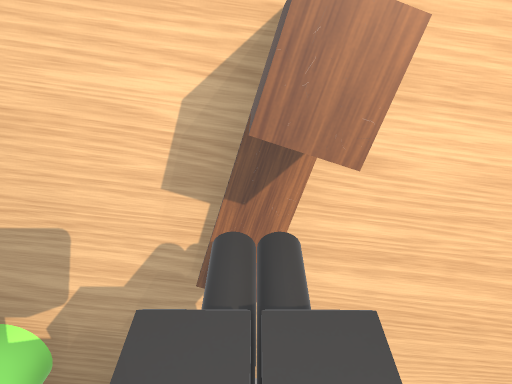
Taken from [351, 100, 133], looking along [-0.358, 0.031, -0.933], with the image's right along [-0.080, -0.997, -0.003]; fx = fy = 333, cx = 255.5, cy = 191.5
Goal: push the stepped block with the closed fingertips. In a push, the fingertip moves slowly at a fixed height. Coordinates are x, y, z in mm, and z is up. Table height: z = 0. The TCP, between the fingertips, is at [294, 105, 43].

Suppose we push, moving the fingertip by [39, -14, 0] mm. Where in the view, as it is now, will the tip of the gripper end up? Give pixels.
[295, 129]

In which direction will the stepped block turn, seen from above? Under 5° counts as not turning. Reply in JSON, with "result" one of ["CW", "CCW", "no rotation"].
{"result": "no rotation"}
